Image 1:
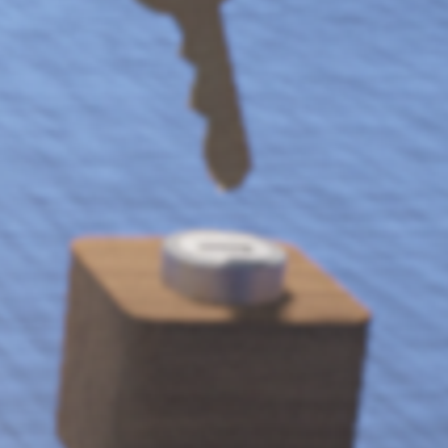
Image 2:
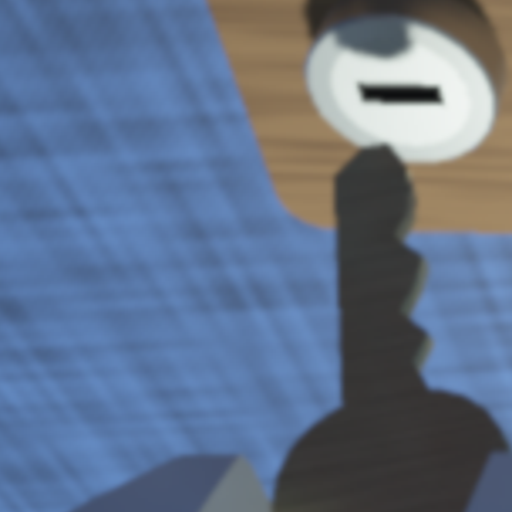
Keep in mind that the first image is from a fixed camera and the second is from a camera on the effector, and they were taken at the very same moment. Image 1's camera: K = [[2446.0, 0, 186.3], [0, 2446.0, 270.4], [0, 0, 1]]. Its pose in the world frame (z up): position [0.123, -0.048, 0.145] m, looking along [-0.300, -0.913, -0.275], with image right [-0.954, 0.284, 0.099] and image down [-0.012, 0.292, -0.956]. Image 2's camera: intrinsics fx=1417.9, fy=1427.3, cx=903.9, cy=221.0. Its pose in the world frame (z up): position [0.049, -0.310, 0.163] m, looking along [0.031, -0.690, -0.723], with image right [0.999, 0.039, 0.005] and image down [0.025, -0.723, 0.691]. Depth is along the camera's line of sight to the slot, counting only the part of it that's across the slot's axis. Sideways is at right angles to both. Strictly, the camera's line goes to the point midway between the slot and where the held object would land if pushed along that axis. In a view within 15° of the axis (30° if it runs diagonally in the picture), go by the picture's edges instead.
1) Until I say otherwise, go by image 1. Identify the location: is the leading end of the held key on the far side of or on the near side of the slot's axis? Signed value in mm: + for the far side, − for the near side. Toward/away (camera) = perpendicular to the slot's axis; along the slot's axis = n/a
0.1
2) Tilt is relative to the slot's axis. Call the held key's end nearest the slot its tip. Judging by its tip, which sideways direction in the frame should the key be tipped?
Left
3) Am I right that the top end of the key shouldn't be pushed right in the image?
No
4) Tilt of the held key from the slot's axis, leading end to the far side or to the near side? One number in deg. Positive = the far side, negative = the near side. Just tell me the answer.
-10
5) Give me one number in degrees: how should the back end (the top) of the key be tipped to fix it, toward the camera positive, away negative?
+10°
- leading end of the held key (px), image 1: [230, 191]
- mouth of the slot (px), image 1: [225, 247]
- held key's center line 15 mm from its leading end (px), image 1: [212, 99]
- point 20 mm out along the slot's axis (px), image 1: [237, 127]
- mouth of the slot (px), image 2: [401, 93]
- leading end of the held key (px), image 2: [378, 151]
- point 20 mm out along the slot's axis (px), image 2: [350, 220]
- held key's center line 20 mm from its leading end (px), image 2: [387, 317]
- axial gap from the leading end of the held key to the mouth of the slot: 9.5 mm
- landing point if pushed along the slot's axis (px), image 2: [401, 94]
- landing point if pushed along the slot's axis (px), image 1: [224, 247]
